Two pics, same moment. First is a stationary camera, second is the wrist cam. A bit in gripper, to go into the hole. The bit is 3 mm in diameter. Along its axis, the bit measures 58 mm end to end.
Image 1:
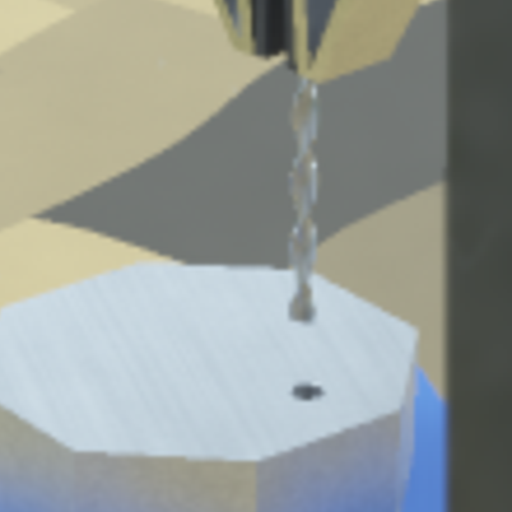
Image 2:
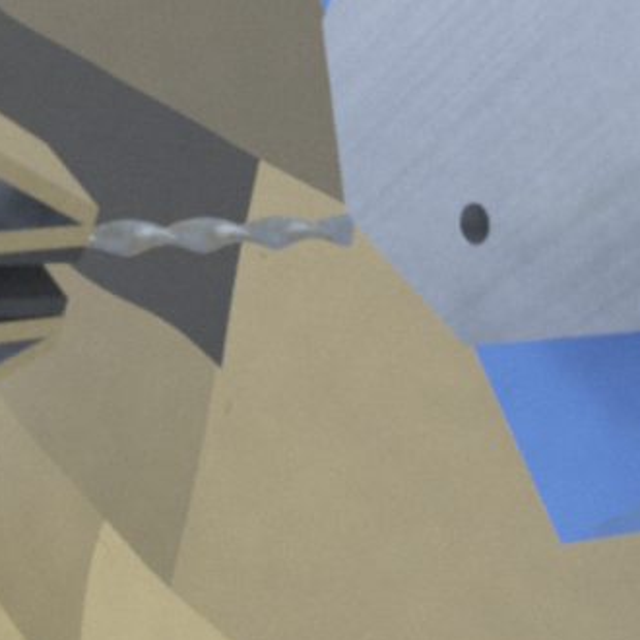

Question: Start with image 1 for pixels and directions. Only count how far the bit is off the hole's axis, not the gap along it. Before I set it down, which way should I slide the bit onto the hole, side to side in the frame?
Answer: Right
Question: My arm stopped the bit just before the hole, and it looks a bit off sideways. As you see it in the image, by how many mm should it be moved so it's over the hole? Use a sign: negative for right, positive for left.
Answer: -1 mm
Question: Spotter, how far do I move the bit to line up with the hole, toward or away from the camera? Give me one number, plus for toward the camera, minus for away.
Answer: -4 mm
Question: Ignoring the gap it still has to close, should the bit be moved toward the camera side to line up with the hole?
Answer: No
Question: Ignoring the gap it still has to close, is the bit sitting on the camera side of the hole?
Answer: Yes
